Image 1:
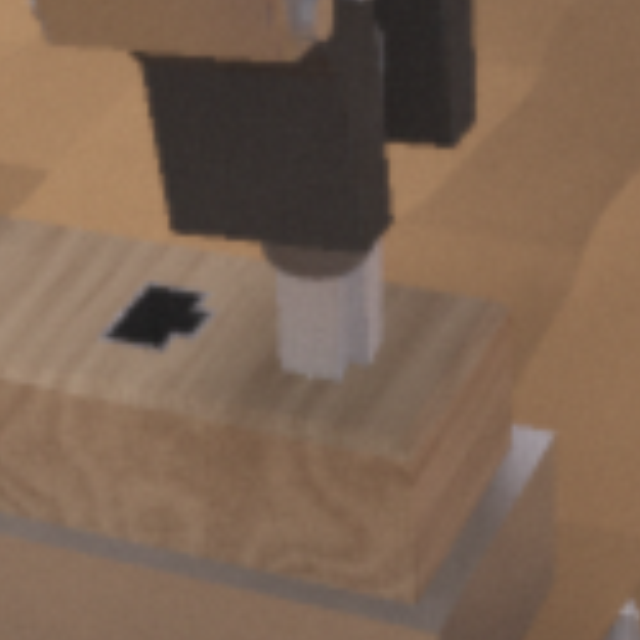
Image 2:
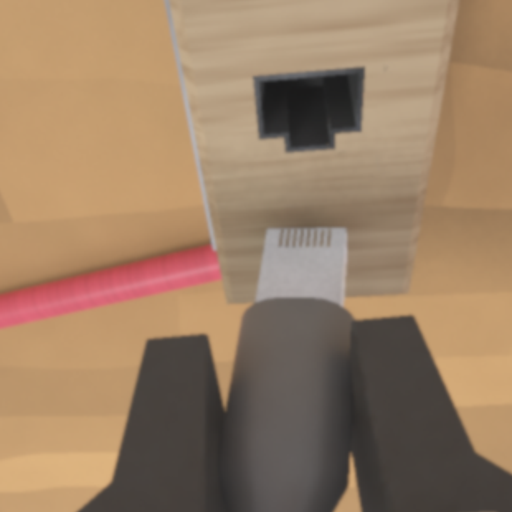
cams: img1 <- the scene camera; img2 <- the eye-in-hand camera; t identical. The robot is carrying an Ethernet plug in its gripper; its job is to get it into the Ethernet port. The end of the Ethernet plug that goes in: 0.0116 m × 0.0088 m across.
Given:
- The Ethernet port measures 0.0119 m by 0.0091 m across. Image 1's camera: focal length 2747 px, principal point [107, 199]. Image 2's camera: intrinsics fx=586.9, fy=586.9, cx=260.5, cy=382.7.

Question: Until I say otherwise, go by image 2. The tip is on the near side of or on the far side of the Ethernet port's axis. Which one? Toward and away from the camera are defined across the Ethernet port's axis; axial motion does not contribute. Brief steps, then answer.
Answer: Image 2: tip at [307, 243], Ethernet port at [309, 104]
Image 1: tip at [327, 343], Ethernet port at [154, 316]
Let g be the gap along the axis, d the offset away from image 2's camera, and s the offset to the right in image 2
s ≈ -1.7 mm
In image 2 it looks 18.9 mm out along the axis: 0.49 g + 0.87 d + 0.02 s = 18.9
In image 1 it looks -4.5 mm out along the axis: 0.85 g - 0.22 d + 0.48 s = -4.5
Solving: g = 1.1 mm, d = 21.1 mm
Final answer: far side
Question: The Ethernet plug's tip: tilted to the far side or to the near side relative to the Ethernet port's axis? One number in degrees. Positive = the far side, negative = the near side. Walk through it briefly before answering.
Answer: If it were straight, the Ethernet plug would be seen about 41° from end-on
It's seen about 46° from end-on
Its rear end leans 46 - 41 = 5° to the far side, so its tip points to the near side
Final answer: -5
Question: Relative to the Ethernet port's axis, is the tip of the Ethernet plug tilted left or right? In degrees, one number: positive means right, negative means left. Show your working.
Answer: Tip at [307, 243]
30 mm back along its center line: [288, 417]
If it were straight, that would be at [319, 409]
The difference has a component of 33.0 px left
At about 8.07 px/mm, that's 33.0 / 8.07 = 4.1 mm
Its rear end leans asin(4.1 / 30) = 8° that way, so its tip points right
Final answer: 8
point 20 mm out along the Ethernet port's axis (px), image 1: [141, 160]
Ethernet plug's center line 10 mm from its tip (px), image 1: [325, 272]
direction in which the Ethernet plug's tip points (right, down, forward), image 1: [0.07, 0.79, 0.61]
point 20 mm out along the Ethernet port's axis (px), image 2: [318, 208]
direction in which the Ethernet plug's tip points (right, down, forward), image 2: [0.12, -0.85, 0.51]
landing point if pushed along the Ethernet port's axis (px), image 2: [307, 238]
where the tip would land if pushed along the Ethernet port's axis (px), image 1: [327, 351]
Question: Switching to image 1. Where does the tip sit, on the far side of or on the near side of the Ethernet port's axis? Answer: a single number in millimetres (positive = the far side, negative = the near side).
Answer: -9.7
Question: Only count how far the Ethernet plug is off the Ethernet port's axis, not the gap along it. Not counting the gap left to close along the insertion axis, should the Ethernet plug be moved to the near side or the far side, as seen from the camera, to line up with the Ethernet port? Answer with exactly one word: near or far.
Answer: far
